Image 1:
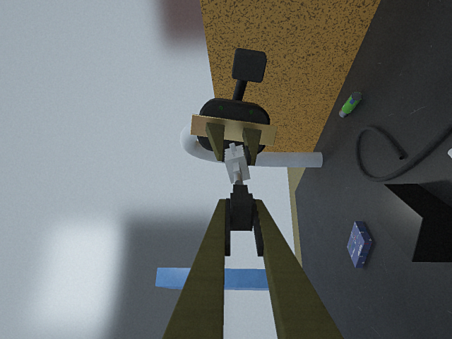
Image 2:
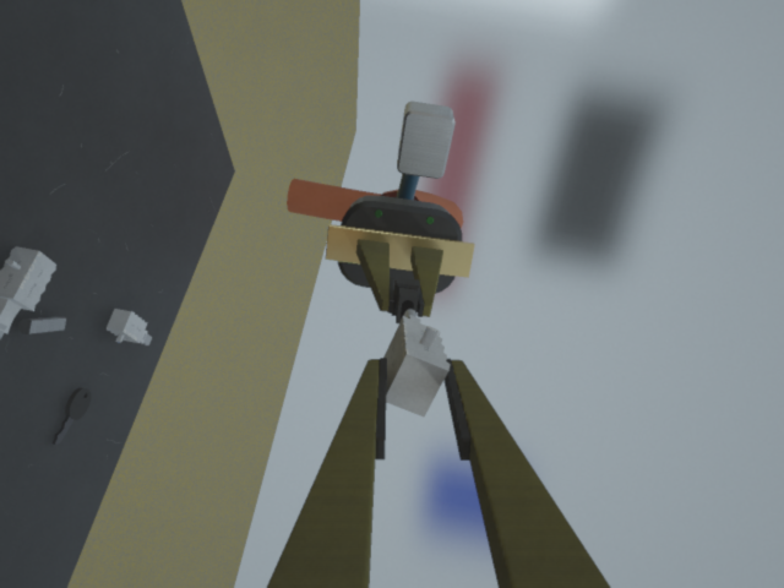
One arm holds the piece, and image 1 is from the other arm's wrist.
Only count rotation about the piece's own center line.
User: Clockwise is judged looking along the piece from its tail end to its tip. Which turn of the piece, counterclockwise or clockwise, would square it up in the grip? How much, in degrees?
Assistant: Counterclockwise, 24°
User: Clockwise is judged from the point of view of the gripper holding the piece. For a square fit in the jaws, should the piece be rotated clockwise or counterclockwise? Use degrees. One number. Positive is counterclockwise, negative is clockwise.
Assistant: 24
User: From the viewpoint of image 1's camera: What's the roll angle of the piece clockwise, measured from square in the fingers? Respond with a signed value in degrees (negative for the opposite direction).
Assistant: -24
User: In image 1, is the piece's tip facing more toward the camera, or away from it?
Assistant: Toward
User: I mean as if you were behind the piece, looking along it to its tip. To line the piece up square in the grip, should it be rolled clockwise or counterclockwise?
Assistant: Counterclockwise
